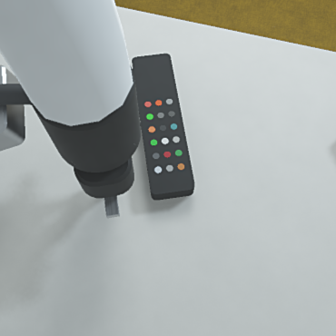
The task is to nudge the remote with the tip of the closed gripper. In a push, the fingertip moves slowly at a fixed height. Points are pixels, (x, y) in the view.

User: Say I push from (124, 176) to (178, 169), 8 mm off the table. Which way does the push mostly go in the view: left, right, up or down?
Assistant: right

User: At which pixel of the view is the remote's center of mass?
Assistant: (161, 122)

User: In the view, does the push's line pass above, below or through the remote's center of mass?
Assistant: Below it

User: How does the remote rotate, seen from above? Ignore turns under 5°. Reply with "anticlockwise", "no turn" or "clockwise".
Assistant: anticlockwise
